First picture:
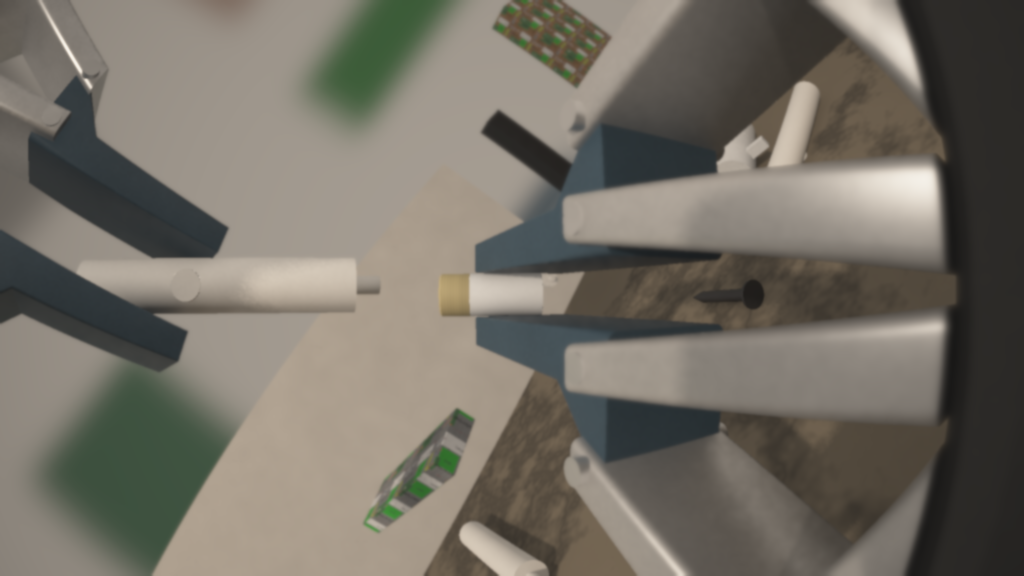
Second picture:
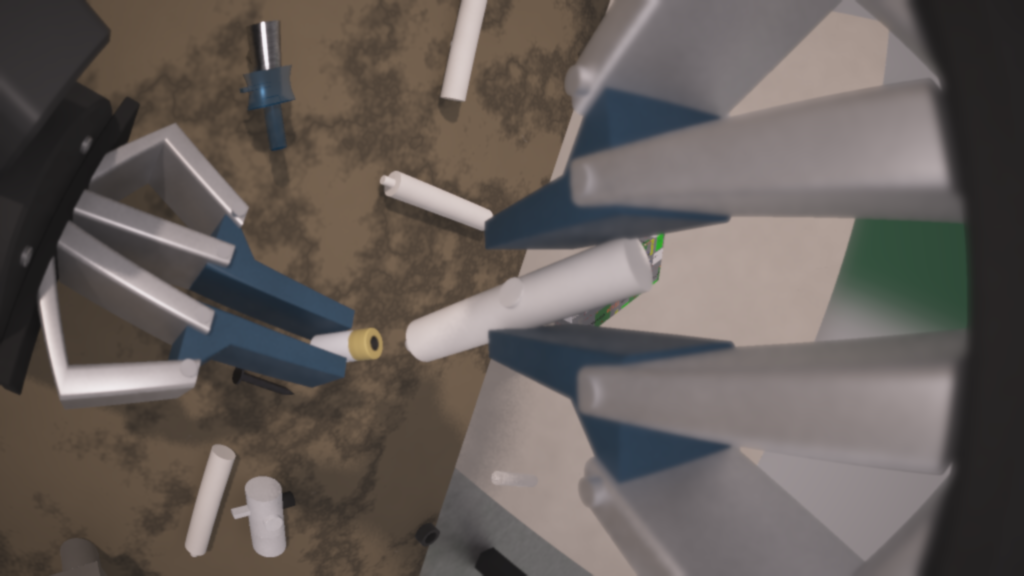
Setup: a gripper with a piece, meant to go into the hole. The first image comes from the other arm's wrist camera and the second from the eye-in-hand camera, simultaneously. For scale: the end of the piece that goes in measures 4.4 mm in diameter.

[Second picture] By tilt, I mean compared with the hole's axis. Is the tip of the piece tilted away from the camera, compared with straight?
Yes
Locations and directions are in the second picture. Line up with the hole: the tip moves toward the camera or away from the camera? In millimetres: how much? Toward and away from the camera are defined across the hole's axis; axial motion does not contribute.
2 mm away
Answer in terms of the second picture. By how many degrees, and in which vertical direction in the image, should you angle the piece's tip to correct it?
9° up
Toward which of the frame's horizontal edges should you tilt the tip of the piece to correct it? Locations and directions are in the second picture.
Toward the top edge
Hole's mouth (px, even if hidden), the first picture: [440, 295]
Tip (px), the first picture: [379, 285]
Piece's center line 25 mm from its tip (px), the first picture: [275, 285]
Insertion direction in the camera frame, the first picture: [1.00, -0.01, 0.06]
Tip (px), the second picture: [410, 344]
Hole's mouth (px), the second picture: [374, 343]
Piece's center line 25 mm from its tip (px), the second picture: [468, 324]
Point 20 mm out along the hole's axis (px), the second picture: [428, 336]
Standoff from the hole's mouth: 15 mm
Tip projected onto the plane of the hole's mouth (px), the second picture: [371, 349]
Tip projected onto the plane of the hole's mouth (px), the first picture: [440, 284]
